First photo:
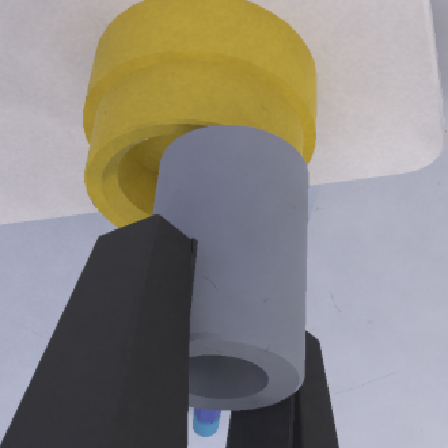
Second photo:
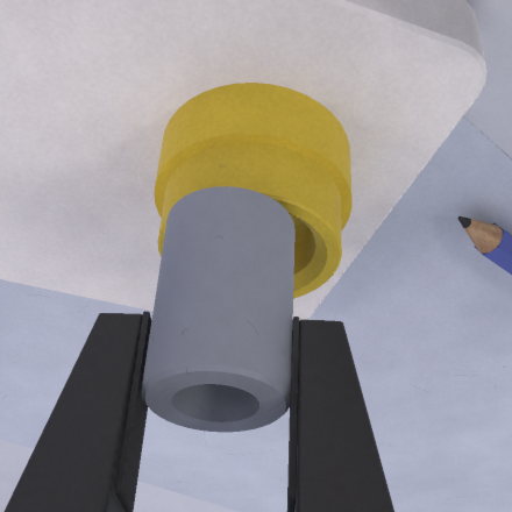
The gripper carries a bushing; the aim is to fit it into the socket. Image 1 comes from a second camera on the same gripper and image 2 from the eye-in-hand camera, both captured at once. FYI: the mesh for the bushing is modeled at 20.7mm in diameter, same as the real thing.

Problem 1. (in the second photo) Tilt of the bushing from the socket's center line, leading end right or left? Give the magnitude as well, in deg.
0°

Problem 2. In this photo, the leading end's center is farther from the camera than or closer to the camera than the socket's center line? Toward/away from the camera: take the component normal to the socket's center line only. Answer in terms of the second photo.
closer

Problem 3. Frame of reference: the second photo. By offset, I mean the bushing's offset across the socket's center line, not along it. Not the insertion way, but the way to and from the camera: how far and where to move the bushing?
9.4 mm farther from the camera

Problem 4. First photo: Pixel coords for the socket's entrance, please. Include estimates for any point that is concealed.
(193, 194)

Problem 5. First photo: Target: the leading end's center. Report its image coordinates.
(234, 174)

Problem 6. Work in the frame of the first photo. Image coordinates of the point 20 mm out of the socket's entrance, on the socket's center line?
(180, 312)

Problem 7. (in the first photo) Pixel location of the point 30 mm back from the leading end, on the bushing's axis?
(218, 371)

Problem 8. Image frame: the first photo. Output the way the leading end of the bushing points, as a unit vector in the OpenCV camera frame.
[0.02, -0.83, 0.56]

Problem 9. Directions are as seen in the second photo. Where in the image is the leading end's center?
(231, 229)

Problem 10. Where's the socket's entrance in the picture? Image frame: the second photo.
(250, 255)

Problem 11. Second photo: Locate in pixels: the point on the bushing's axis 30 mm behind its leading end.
(216, 398)

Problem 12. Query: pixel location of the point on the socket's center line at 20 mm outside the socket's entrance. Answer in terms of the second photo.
(243, 356)

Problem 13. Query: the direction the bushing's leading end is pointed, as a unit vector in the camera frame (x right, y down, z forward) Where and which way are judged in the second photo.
[0.02, -0.83, 0.56]

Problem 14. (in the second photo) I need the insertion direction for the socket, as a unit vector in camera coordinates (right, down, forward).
[0.02, -0.83, 0.56]

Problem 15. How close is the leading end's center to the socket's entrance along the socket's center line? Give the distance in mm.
2.1 mm

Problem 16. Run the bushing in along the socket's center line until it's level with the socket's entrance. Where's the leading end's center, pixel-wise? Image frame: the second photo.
(231, 219)

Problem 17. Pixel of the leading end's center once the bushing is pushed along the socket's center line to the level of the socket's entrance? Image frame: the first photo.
(235, 163)

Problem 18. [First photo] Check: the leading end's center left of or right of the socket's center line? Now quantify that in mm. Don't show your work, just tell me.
right, 5.5 mm

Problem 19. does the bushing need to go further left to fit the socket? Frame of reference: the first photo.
yes
